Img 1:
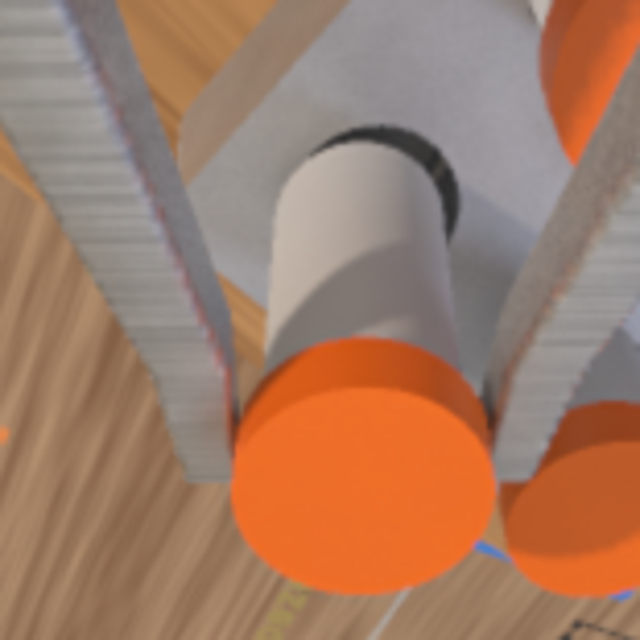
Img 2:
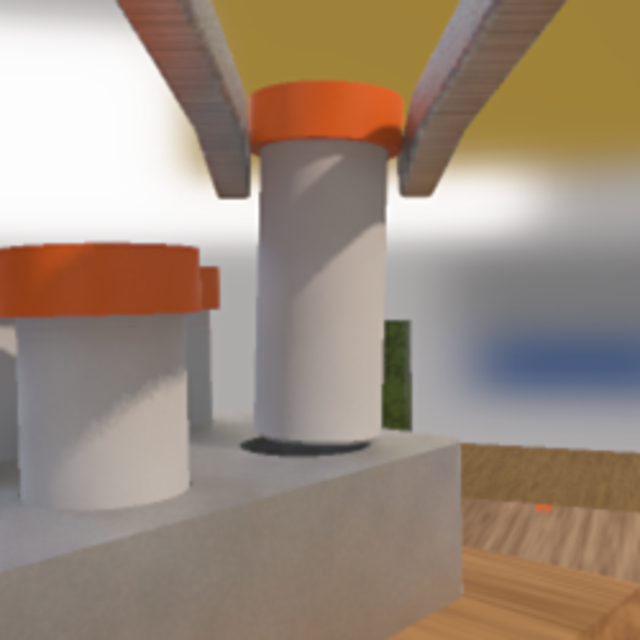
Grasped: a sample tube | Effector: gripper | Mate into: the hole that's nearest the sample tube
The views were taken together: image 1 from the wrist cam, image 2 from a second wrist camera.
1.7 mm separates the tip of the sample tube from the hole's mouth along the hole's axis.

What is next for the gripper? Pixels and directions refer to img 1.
Swing the sample tube's back end 2.7° right, pivoting on its tip. Move the sample tube 2.7 mm right and 0.8 mm to the near side. Then push it straight in.
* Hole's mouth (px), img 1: [374, 210]
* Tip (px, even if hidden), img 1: [358, 222]
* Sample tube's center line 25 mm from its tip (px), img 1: [360, 304]
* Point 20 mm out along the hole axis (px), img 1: [382, 274]
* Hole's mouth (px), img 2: [305, 443]
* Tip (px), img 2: [316, 434]
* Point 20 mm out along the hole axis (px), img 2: [302, 349]
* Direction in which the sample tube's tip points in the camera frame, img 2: [-0.03, 1.00, 0.03]
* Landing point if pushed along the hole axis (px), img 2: [316, 442]
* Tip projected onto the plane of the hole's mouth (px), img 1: [358, 217]
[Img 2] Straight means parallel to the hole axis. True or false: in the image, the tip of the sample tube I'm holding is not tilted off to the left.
False
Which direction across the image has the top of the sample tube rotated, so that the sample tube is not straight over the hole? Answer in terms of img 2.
Right
